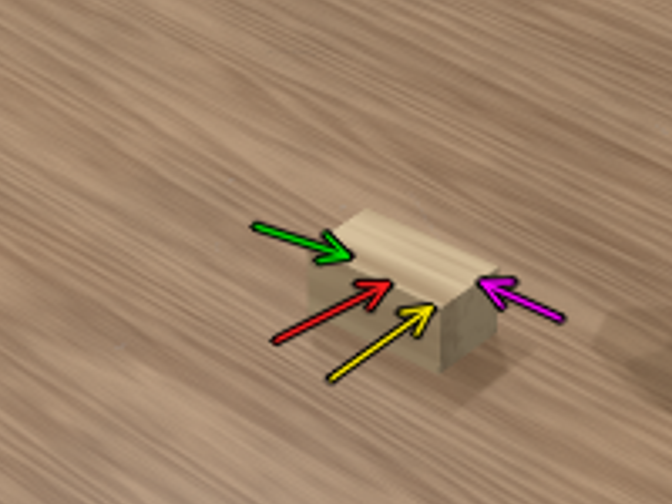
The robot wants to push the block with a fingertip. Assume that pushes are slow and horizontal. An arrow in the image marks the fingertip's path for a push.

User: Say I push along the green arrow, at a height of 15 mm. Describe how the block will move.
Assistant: It slides along with almost no turn.
